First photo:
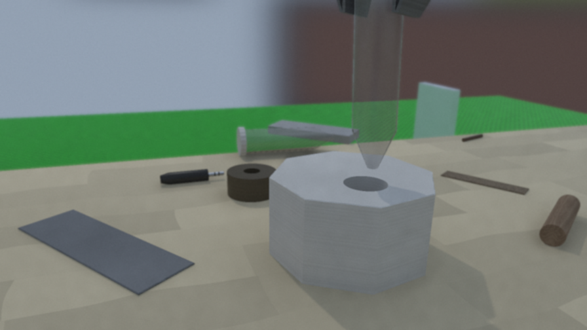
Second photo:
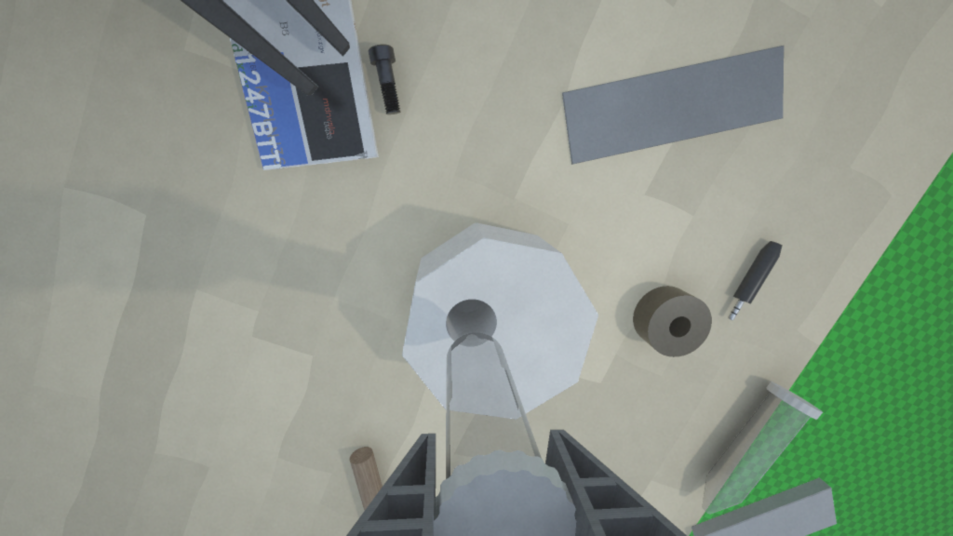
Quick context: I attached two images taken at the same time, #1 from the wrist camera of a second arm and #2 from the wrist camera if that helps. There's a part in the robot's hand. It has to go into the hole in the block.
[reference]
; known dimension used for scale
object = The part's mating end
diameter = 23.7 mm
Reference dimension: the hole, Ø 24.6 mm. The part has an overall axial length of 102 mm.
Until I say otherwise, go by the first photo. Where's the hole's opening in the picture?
[365, 183]
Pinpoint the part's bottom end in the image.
[372, 167]
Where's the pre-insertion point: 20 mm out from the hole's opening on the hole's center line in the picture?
[368, 148]
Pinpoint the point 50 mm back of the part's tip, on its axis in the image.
[376, 76]
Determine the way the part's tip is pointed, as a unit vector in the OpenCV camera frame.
[0.03, 0.93, 0.36]
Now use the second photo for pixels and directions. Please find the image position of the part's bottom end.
[472, 340]
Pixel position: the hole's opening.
[471, 323]
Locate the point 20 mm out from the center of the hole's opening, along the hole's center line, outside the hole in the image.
[474, 341]
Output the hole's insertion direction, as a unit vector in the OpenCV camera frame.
[-0.08, -0.26, 0.96]
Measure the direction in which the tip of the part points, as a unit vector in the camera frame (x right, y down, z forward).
[-0.08, -0.19, 0.98]
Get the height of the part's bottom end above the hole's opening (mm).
8.4 mm
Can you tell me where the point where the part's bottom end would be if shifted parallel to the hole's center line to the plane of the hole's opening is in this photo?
[470, 332]
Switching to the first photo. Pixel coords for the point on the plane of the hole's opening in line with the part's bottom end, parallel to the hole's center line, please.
[371, 181]
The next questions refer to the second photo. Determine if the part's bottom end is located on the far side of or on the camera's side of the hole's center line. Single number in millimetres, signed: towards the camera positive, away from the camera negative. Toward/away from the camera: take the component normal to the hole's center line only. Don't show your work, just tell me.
-4.7
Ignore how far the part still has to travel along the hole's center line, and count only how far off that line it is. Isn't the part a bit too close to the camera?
No
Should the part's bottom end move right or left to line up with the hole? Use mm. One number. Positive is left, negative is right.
-1.1
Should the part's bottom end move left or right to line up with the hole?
Right
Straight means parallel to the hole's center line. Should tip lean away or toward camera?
toward
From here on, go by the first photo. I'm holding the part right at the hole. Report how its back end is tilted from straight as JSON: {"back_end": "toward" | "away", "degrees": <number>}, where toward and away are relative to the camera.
{"back_end": "toward", "degrees": 3}
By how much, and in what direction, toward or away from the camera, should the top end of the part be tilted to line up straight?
3° away from the camera
